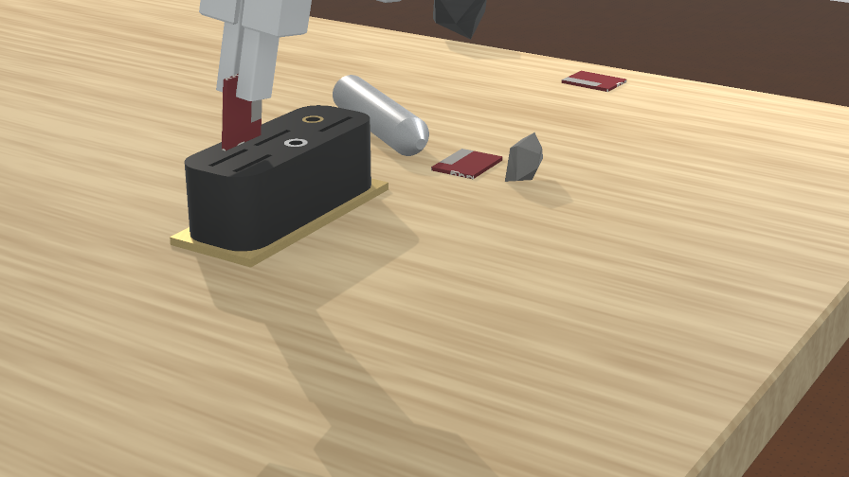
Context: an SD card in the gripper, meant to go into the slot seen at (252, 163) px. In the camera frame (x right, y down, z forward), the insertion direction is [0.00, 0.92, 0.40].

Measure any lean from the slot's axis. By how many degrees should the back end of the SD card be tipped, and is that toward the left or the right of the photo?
5°, toward the left.

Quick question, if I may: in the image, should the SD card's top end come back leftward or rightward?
It should come back 5° leftward.

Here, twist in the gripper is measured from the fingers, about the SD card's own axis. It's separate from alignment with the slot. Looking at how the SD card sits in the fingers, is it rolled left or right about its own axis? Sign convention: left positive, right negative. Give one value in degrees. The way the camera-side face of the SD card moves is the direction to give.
0

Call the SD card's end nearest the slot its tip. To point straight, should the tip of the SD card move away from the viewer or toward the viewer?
toward

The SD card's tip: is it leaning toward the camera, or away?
away

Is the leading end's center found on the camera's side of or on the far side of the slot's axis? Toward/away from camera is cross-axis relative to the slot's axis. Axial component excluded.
far side

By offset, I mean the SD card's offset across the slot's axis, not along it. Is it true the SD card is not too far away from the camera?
No

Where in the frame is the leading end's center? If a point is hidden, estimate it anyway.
(241, 142)

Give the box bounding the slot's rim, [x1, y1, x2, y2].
[231, 154, 272, 172]

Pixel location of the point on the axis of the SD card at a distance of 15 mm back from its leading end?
(242, 110)

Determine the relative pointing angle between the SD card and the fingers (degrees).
9

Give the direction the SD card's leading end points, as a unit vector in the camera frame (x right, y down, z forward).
[-0.09, 0.89, 0.45]

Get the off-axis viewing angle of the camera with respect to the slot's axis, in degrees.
70

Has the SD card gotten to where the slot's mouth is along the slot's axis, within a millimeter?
no

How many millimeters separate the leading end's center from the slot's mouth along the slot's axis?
7.4 mm

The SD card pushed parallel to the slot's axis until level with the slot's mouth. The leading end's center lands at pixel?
(242, 158)
